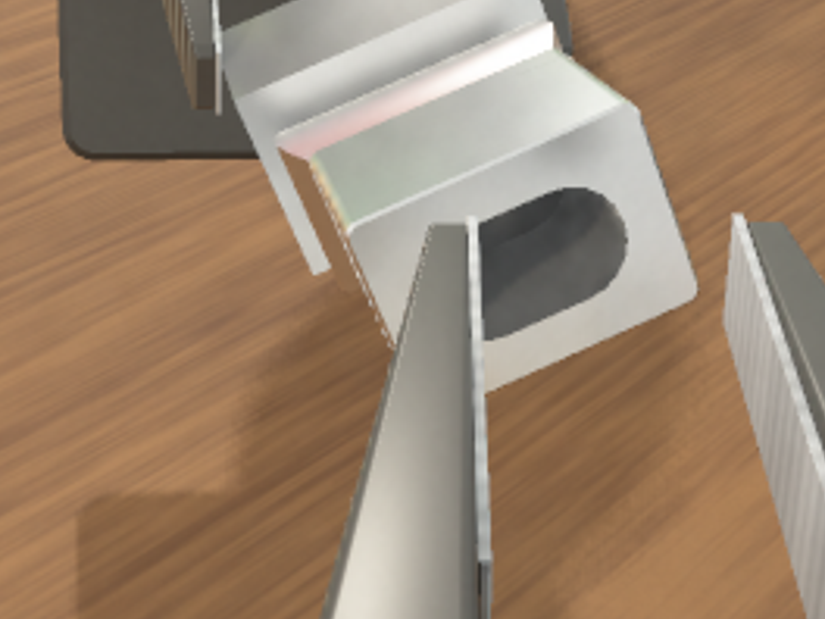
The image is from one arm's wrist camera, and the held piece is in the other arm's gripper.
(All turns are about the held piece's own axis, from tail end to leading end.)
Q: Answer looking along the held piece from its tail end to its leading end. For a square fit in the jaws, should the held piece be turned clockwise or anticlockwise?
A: anticlockwise

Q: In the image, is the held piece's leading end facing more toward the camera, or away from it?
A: toward

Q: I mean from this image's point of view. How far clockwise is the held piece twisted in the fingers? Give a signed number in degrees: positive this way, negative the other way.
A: -24
